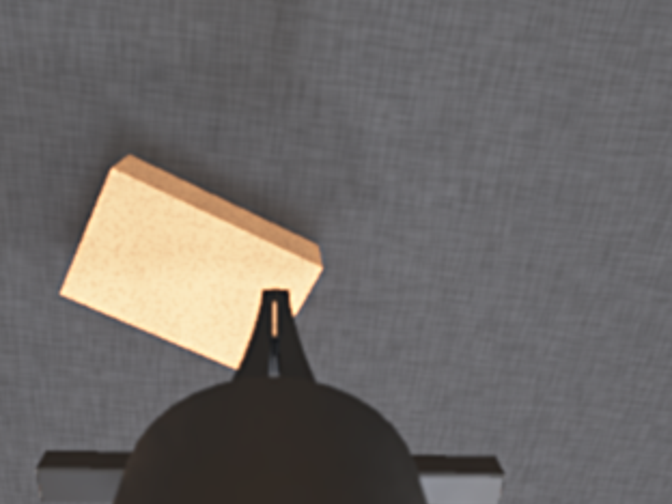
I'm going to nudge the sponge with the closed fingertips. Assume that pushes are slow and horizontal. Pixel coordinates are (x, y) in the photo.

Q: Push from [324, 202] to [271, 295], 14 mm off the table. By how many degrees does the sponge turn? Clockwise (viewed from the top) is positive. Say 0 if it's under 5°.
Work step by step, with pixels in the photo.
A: In the photo, it goes mostly down.
The center of mass is at [195, 268].
The push's line passes right of the center of mass.
Pushing down, right of the center of mass, turns it clockwise.
Answer: 26
